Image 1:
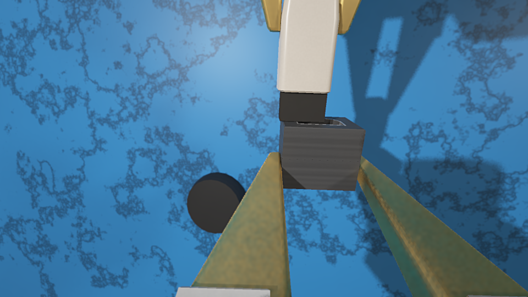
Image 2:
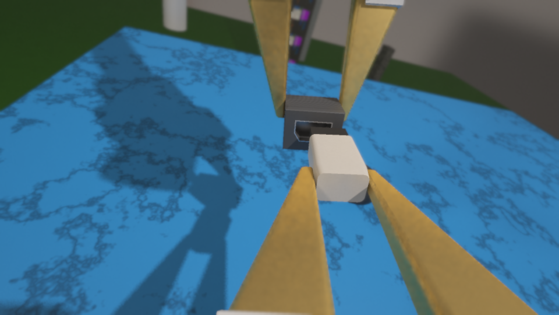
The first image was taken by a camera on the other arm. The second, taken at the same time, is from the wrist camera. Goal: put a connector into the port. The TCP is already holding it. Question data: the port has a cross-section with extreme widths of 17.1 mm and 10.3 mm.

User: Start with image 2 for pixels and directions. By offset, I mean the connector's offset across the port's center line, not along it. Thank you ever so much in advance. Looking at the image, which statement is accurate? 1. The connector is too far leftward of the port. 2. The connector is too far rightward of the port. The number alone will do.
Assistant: 2

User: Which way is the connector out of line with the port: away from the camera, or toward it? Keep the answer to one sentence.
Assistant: It is out of line away from the camera.
